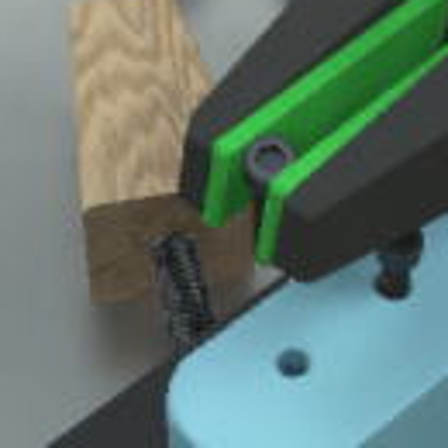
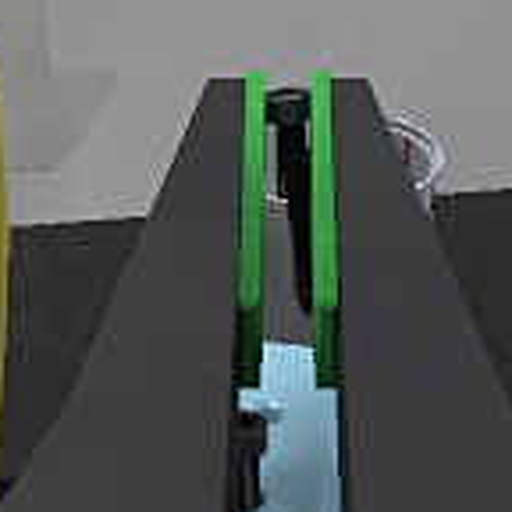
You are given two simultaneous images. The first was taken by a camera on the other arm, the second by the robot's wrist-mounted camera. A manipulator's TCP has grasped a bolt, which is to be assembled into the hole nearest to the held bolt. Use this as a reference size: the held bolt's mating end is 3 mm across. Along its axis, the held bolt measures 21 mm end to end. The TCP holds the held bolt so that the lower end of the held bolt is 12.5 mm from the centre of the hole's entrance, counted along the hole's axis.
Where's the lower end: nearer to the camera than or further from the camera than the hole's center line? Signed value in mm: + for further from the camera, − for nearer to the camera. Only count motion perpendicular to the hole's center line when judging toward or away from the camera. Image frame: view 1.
3.9
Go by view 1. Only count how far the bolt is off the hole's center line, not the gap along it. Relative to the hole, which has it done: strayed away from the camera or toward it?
away
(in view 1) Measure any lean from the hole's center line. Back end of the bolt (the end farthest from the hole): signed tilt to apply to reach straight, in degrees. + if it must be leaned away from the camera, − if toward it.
13.3°
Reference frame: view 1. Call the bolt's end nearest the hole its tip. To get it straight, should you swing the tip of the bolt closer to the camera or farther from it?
closer
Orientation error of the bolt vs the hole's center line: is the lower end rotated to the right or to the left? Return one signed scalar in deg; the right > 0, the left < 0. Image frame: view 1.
0.8
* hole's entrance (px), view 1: (292, 360)
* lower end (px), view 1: (269, 253)
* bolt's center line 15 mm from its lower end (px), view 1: (270, 189)
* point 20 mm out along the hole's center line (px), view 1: (302, 243)
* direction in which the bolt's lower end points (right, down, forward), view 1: [-0.02, 0.33, 0.94]
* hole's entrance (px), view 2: (267, 412)
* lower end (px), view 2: (315, 310)
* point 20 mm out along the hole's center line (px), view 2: (265, 232)
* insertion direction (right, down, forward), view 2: [0.00, 0.92, 0.40]
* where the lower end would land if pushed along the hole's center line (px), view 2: (314, 421)
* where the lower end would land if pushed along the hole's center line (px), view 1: (265, 324)
